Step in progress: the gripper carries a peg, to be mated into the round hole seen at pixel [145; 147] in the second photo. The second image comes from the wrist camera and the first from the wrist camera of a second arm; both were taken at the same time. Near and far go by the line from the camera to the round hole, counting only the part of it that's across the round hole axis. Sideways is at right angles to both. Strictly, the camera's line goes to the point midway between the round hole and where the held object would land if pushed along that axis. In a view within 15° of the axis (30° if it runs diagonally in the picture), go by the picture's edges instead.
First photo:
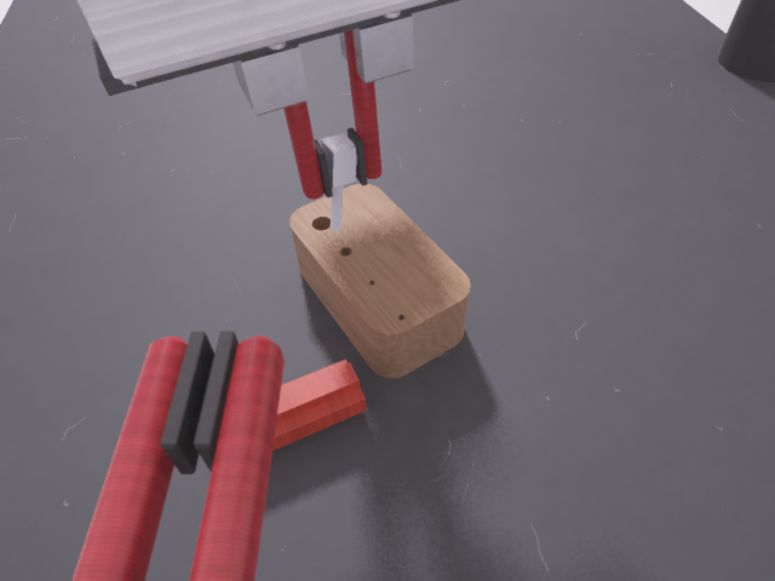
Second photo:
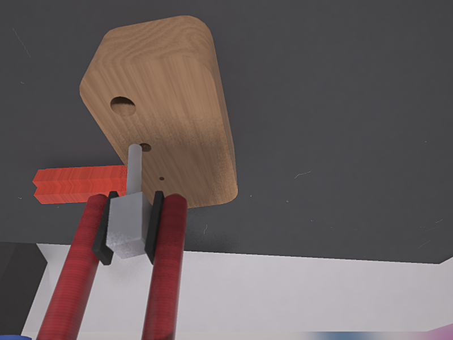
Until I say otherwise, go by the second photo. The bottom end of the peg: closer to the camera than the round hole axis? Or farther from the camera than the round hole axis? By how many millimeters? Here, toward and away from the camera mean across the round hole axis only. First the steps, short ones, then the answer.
The second photo: tip at [135, 148], round hole at [145, 147]
The first photo: tip at [335, 227], round hole at [345, 251]
Let g be the gap along the axis, d the offset away from the second photo's camera, and s the offset to the right in the second photo
s ≈ -3.5 mm
In the second photo it looks 1.1 mm out along the axis: 0.72 g + 0.69 d + 0.01 s = 1.1
In the first photo it looks 10.8 mm out along the axis: 0.7 g - 0.72 d - 0.05 s = 10.8
Solving: g = 8.1 mm, d = -6.8 mm
=> 6.8 mm closer
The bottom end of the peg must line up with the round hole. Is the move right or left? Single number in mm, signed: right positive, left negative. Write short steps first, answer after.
Tip at [135, 148], round hole at [145, 147]
Gap along the axis ≈ 8.1 mm
Pushed straight in, it lands at [138, 133]
Its miss has a component of 9.0 px left
Scale that way ≈ 2.58 px/mm
Offset = 9.0 / 2.58 = 3.5 mm
=> +3.5
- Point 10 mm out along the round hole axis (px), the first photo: [343, 234]
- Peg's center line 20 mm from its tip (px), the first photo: [337, 188]
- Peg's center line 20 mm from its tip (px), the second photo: [133, 190]
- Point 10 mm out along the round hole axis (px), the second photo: [141, 165]
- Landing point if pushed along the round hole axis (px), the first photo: [337, 240]
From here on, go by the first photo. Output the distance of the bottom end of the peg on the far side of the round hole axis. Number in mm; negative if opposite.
+7.2
